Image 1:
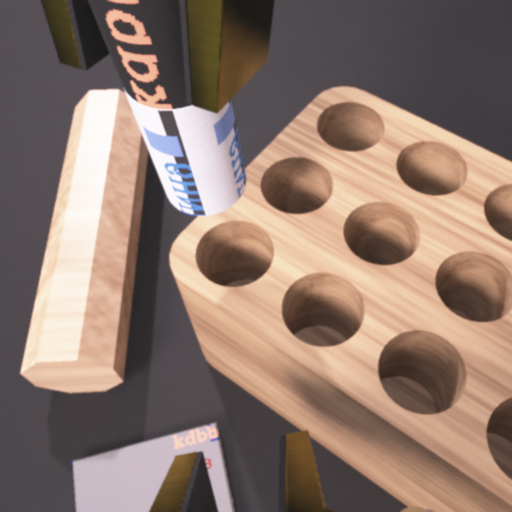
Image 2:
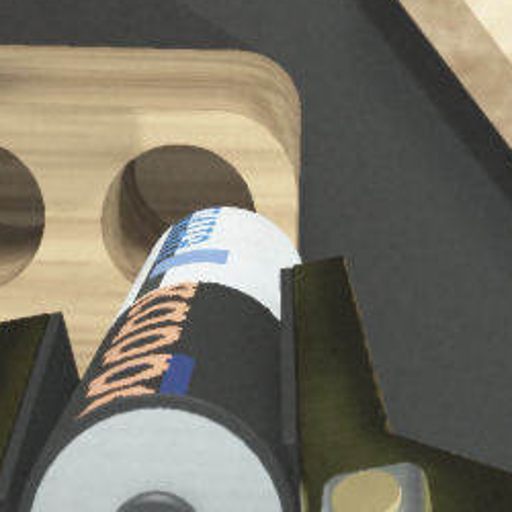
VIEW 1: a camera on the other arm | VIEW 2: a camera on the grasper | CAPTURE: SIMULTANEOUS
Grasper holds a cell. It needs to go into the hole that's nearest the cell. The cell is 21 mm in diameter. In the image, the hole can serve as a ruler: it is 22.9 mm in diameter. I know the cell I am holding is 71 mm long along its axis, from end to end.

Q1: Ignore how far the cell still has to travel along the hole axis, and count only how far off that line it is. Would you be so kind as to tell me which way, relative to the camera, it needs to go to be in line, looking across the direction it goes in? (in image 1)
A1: Toward the camera
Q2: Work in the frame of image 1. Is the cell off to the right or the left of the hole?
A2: It's off to the left.
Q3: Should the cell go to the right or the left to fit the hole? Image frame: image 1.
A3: It should go to the right.
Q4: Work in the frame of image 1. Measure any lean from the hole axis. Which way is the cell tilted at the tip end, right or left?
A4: Right
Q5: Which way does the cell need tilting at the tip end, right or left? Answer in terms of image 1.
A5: Left
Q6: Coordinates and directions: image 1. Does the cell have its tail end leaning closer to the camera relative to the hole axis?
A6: yes
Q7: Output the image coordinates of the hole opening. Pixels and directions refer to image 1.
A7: (234, 252)
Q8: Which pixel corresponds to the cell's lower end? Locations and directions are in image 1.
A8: (206, 182)
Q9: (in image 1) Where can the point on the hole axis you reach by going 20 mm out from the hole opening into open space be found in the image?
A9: (227, 211)
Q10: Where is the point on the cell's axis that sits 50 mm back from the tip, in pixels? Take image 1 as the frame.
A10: (158, 16)
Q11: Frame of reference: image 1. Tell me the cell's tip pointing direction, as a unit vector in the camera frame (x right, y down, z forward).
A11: [0.02, 0.46, 0.89]
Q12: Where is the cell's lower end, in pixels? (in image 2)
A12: (224, 289)
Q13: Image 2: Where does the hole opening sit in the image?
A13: (178, 221)
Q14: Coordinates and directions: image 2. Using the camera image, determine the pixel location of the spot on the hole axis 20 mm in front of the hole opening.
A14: (162, 262)
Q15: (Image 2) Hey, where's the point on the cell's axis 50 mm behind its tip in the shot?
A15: (184, 436)
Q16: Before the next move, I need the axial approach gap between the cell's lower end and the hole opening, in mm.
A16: 23 mm
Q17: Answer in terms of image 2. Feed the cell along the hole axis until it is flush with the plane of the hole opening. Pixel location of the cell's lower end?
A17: (235, 237)
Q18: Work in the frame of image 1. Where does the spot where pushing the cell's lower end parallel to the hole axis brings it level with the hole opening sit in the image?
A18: (217, 233)
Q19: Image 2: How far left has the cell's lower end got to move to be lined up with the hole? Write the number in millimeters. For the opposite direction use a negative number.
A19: 9
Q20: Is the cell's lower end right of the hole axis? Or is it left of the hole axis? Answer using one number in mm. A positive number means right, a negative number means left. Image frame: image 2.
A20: 9
